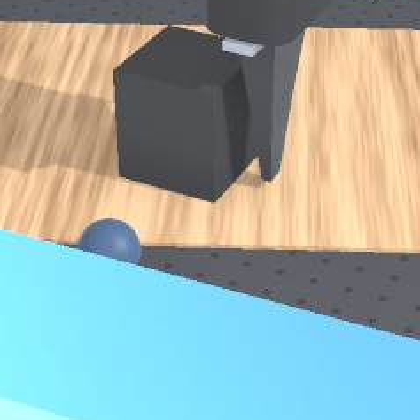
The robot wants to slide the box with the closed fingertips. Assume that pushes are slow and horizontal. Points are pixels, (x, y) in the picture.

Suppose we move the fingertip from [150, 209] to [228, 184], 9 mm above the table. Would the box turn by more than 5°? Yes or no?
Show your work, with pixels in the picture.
In the picture, it goes mostly right.
The center of mass is at [191, 111]. Projected to the push's height, it's at [191, 150].
The push's line passes below the center of mass.
Pushing right, below the center of mass, turns it counterclockwise.
Answer: Yes
